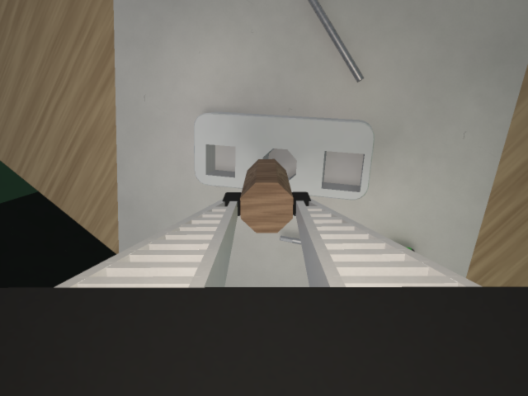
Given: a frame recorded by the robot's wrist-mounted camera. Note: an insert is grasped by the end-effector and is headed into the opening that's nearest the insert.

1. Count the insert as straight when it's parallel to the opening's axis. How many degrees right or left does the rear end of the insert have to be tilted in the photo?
13° left.
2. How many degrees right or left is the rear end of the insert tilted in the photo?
13° right.
